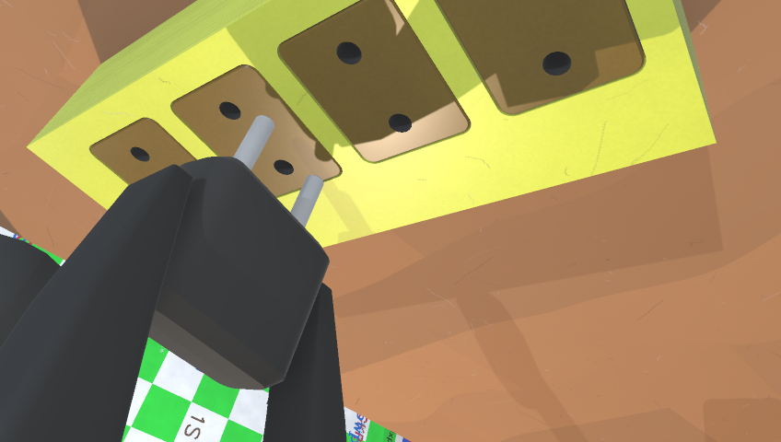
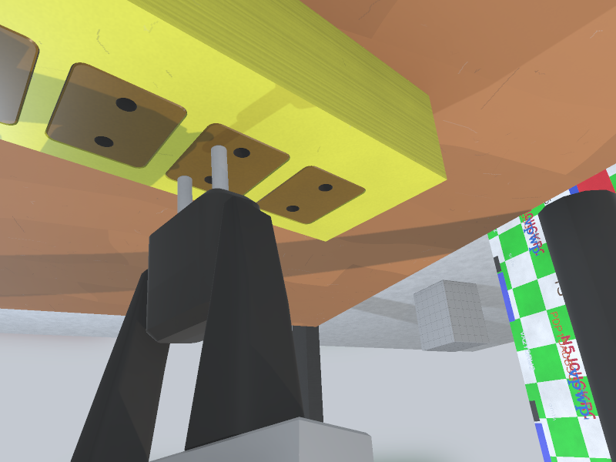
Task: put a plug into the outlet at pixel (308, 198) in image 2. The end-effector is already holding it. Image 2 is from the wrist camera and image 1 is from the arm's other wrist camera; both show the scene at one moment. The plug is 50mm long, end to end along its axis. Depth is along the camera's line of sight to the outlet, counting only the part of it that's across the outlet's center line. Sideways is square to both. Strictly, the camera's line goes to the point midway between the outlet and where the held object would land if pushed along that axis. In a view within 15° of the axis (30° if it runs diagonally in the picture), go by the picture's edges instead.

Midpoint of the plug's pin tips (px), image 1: (292, 151)
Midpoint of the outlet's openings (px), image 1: (167, 178)
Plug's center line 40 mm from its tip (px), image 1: (215, 304)
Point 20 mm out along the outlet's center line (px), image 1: (131, 235)
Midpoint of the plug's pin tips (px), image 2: (200, 164)
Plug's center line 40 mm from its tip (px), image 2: (204, 294)
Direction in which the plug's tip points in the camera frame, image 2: [-0.12, -0.91, 0.40]
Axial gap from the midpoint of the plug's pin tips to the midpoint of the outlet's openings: 4.9 mm
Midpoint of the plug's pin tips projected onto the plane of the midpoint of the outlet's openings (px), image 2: (202, 150)
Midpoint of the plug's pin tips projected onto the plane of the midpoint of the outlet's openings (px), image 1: (298, 137)
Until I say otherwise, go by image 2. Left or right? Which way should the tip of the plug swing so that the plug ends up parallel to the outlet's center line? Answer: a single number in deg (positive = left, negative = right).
-5
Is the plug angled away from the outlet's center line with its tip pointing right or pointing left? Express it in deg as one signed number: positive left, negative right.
5
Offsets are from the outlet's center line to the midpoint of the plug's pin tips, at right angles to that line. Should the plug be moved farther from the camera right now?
Yes
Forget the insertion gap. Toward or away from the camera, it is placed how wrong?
Too much toward the camera
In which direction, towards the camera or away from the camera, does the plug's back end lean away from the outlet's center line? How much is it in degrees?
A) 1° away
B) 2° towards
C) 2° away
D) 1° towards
C
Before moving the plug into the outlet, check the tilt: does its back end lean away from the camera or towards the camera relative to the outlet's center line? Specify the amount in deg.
Away, 2°
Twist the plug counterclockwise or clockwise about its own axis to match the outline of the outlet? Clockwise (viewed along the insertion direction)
Counterclockwise
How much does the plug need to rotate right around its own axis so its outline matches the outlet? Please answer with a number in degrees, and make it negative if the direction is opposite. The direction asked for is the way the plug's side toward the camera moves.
-4
